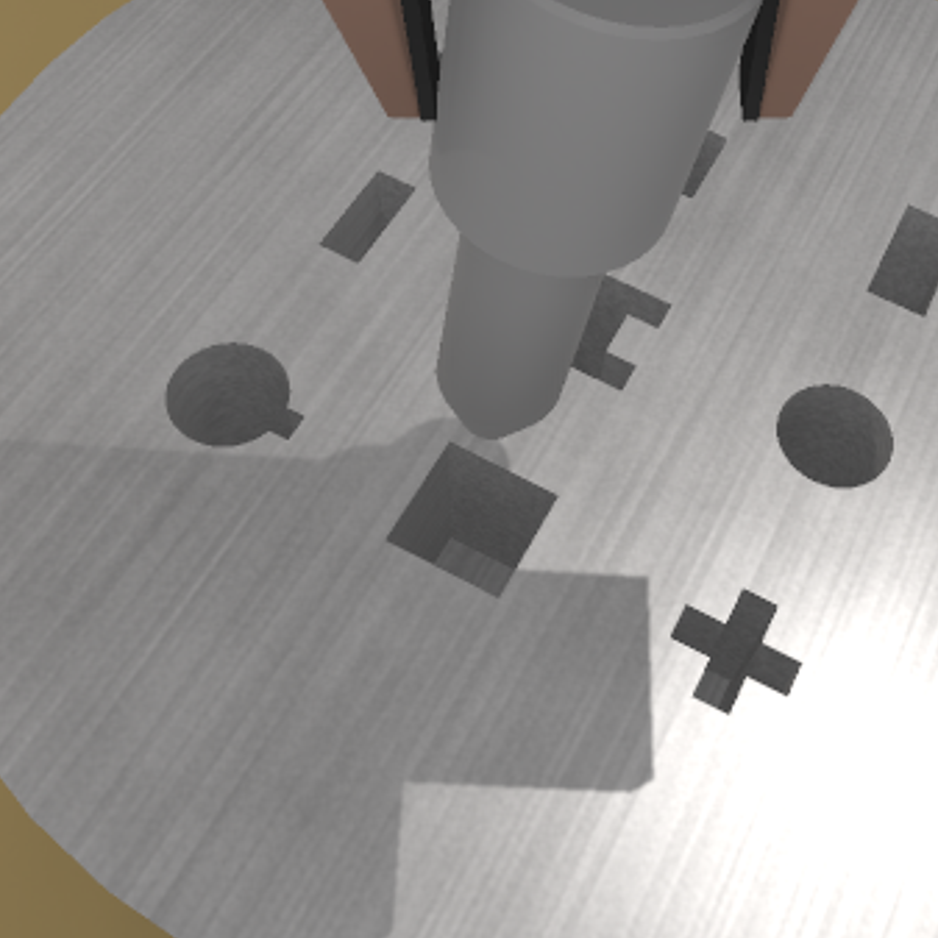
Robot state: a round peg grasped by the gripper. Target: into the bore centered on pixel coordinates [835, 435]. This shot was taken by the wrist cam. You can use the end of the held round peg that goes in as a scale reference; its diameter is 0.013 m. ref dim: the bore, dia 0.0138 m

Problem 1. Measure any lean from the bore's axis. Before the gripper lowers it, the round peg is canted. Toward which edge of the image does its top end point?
Right

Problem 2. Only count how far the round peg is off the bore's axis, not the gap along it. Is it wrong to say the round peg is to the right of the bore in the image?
Yes

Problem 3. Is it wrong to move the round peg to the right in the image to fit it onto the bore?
No

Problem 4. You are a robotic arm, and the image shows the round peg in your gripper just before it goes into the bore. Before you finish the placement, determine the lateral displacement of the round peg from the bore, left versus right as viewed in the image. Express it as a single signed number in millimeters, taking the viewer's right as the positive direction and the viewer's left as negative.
-37.5 mm

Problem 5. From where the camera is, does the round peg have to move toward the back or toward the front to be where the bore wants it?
back
